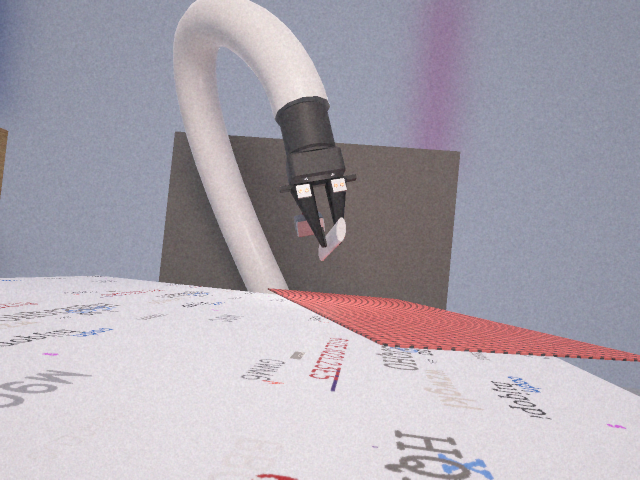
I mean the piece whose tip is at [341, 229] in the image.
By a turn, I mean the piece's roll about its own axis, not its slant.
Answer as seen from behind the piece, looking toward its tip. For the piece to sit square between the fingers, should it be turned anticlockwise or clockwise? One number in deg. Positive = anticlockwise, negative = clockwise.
-15
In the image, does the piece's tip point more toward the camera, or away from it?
toward
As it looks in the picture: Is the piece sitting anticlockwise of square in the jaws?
no
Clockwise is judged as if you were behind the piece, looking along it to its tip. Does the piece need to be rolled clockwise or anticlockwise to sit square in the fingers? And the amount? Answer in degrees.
15° clockwise
